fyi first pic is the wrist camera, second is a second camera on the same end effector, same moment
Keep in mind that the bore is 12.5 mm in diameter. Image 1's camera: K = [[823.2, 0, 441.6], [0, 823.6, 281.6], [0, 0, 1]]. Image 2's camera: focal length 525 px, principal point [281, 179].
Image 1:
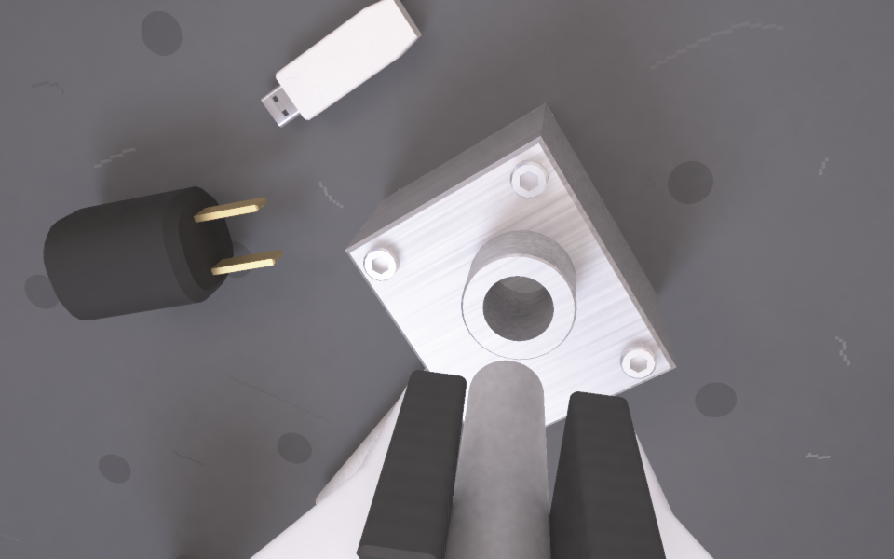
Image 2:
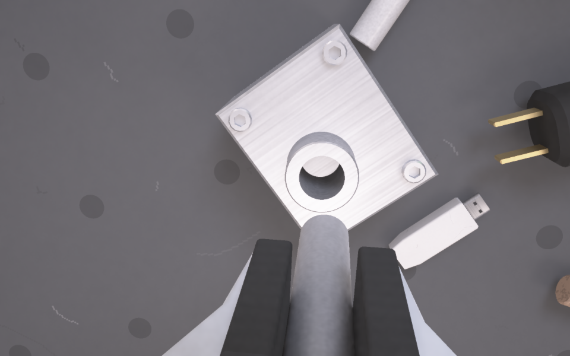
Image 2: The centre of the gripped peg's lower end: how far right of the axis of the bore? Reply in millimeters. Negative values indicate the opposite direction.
-0.4
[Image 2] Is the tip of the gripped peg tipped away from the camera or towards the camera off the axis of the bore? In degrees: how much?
Towards, 2°
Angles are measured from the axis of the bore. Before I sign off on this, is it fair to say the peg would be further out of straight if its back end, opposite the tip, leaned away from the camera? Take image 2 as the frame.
Yes
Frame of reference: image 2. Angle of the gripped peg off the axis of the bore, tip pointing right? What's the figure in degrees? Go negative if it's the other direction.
3
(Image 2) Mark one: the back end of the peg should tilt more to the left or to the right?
right
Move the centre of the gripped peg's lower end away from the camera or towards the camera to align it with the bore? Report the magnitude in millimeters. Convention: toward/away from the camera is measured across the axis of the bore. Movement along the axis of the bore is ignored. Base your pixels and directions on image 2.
Towards, 2.5 mm
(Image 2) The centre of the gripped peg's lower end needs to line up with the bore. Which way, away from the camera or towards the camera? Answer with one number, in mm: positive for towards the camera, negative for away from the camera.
2.5
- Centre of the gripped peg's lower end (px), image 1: [506, 394]
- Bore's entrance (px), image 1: [518, 309]
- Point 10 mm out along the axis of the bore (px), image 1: [514, 333]
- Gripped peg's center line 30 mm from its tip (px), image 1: [499, 530]
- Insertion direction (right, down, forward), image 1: [0.14, -0.37, 0.92]
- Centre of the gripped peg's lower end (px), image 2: [324, 236]
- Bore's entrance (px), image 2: [321, 178]
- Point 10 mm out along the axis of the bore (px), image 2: [322, 189]
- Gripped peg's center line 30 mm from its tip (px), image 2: [320, 319]
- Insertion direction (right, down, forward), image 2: [0.05, -0.29, 0.96]
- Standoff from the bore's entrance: 34.9 mm
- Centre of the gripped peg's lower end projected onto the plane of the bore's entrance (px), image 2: [321, 187]
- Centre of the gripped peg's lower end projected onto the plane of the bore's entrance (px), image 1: [520, 295]
